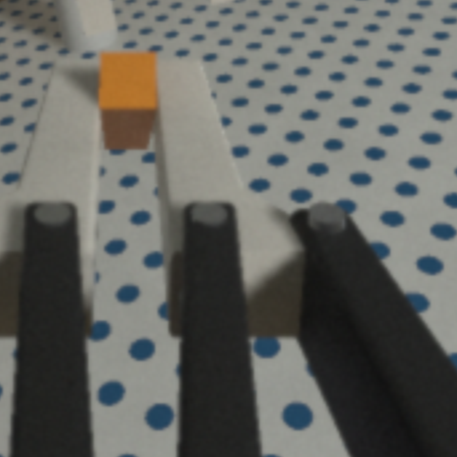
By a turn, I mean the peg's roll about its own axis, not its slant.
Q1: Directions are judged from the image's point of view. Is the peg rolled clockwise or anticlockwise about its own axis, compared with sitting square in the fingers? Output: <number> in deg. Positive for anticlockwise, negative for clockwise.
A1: 0
